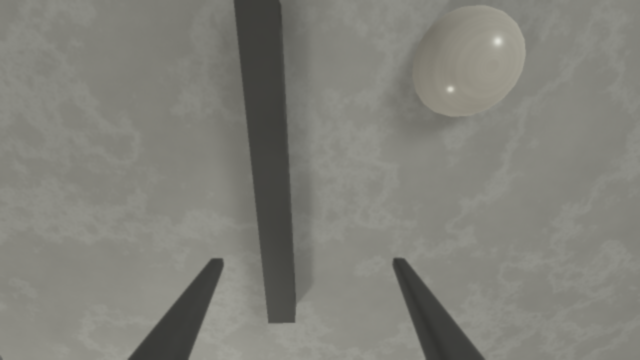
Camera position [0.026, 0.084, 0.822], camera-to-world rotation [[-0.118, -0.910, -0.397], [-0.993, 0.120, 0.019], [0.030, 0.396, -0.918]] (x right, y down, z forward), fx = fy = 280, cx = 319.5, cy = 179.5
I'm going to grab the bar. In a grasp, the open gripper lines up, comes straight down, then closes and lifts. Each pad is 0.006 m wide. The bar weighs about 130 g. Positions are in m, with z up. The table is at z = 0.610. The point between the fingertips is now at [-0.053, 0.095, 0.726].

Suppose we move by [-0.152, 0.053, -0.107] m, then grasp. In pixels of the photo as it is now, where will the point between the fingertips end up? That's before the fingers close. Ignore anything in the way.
[277, 318]

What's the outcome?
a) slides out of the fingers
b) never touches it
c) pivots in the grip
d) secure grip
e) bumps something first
b
